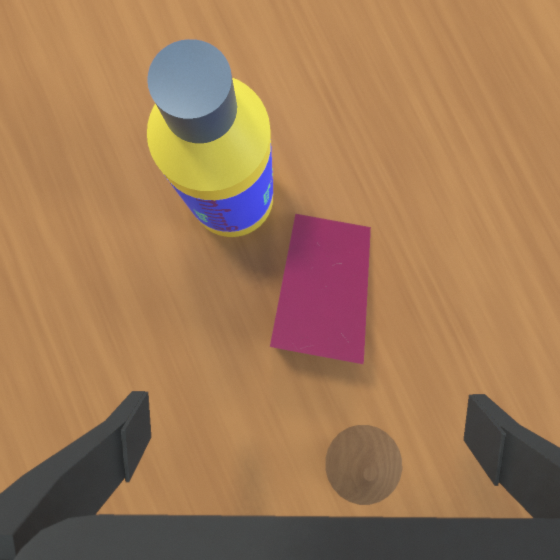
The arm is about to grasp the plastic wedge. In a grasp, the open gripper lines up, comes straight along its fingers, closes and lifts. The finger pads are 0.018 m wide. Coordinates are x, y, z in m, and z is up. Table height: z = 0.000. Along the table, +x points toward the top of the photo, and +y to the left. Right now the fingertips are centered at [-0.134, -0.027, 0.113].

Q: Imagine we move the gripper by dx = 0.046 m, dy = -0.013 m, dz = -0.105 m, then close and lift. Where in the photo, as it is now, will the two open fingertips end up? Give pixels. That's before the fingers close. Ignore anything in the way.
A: [226, 299] and [408, 301]

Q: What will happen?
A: It's held firmly, and lifts cleanly.

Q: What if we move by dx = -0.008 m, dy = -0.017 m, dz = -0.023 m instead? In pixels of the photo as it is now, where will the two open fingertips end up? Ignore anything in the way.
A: [209, 424] and [485, 426]

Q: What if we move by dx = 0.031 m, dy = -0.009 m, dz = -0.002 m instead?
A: [181, 322] and [485, 325]

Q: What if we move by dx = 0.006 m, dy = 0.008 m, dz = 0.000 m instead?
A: [129, 397] and [443, 400]
